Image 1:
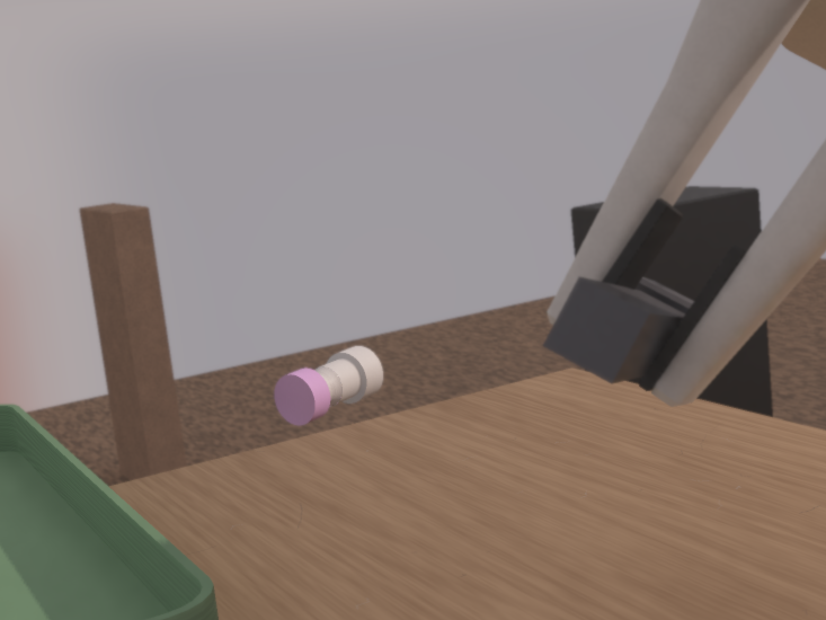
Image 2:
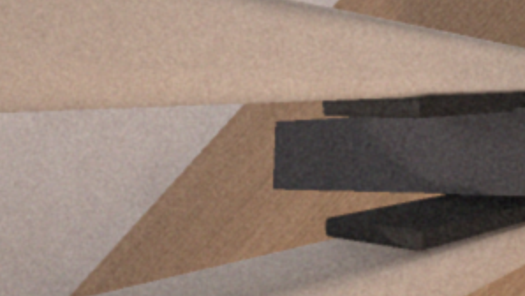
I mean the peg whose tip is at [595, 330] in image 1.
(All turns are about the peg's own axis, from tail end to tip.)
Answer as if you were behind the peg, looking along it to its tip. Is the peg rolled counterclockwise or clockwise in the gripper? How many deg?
6 deg clockwise

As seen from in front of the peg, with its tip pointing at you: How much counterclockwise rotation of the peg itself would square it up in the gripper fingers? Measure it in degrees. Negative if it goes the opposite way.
-6

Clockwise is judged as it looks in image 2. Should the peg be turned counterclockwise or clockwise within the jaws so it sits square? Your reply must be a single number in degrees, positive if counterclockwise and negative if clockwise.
6

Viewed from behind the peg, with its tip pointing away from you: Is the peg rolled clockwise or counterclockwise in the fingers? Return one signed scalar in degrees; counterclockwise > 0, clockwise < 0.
-6

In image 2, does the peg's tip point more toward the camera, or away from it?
Away
